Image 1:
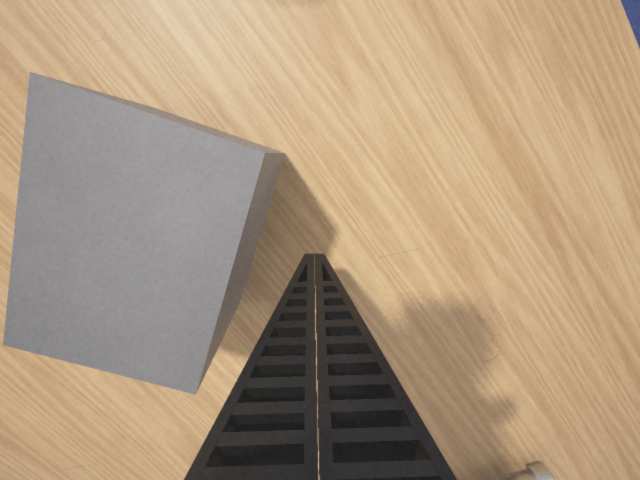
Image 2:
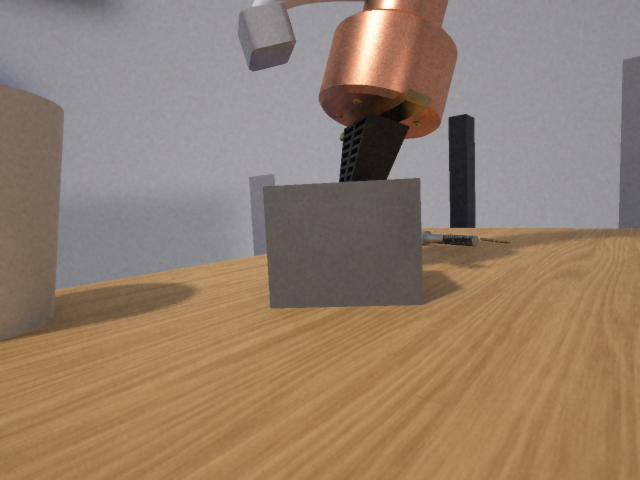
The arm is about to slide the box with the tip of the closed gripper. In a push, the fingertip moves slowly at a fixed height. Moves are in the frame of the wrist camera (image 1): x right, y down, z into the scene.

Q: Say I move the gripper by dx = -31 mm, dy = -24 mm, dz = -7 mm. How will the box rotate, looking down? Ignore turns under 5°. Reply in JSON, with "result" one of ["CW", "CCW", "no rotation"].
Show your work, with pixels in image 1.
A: The push goes from (314, 271) to (221, 201).
In image 1, it goes mostly left.
The center of mass is at (172, 229). Projected to the push's height, it's at (176, 227).
The push's line passes above the center of mass.
Pushing left, above the center of mass, turns it counterclockwise.
Answer: {"result": "CCW"}

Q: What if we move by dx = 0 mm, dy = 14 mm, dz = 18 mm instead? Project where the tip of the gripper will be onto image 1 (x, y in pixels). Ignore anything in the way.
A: (315, 300)

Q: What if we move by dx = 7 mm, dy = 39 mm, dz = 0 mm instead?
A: (333, 381)
